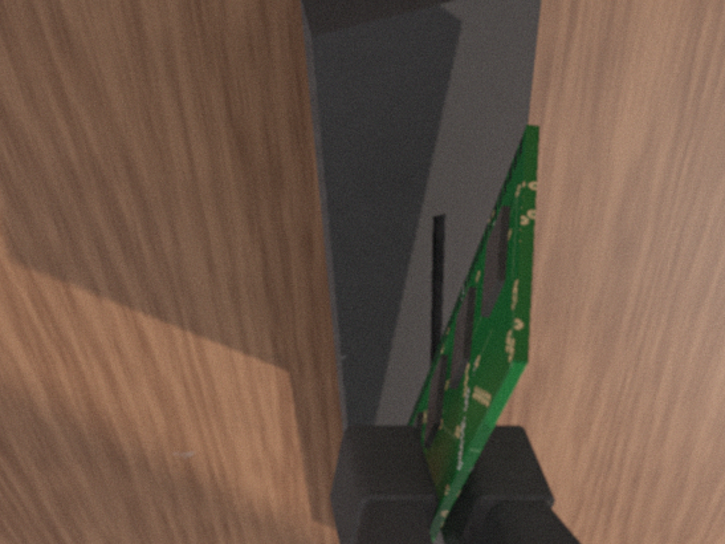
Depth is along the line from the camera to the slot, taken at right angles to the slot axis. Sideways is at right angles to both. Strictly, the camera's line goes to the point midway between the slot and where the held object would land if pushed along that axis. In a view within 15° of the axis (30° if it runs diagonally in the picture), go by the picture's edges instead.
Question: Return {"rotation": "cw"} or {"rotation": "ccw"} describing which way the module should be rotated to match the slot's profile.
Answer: {"rotation": "ccw"}
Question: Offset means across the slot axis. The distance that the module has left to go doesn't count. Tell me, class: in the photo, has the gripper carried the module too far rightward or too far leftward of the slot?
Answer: It has carried it too far rightward.
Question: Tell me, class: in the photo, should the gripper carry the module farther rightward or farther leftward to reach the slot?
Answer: It should carry it farther leftward.
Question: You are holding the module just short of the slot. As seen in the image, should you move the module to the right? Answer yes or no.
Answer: No
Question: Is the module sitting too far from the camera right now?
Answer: No
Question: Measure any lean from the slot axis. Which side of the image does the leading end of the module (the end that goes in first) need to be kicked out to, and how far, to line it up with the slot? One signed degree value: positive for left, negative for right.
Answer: 16°
